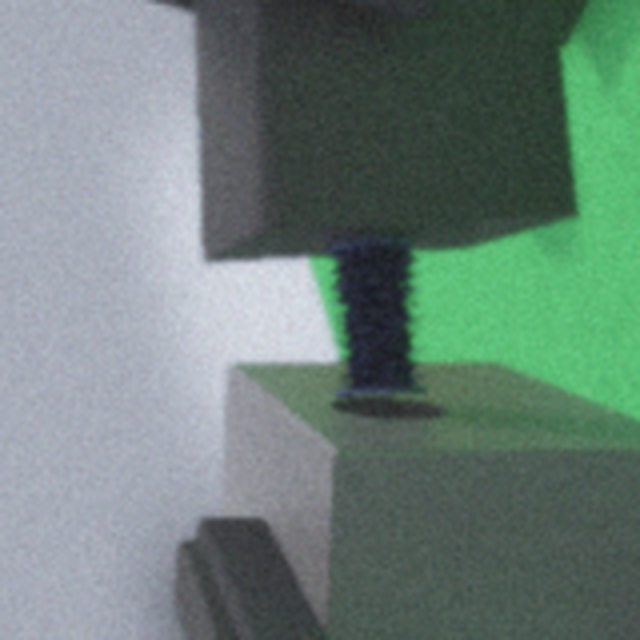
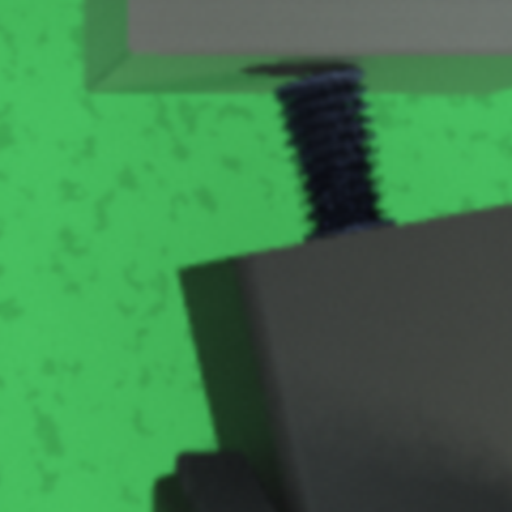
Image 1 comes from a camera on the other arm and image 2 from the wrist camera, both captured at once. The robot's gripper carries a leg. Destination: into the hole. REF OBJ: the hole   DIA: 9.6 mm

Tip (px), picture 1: (381, 394)
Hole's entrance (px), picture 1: (387, 408)
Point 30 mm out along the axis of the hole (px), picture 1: (405, 48)
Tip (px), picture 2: (317, 79)
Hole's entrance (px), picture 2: (298, 69)
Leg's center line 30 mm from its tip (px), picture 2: (390, 432)
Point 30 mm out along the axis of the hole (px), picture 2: (296, 426)
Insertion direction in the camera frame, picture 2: [0.00, -1.00, 0.00]
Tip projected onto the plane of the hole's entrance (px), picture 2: (317, 69)
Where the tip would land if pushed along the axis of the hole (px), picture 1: (381, 404)
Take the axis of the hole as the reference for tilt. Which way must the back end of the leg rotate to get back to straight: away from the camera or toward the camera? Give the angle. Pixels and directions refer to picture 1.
Toward the camera, 9.6°
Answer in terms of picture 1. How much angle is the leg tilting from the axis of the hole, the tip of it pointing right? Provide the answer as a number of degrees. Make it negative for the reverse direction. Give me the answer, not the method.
+6.3
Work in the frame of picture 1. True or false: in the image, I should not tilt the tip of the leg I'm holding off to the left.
False
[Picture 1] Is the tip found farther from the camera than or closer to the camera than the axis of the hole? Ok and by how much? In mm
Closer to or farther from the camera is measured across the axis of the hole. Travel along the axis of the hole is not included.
Farther, 1.5 mm
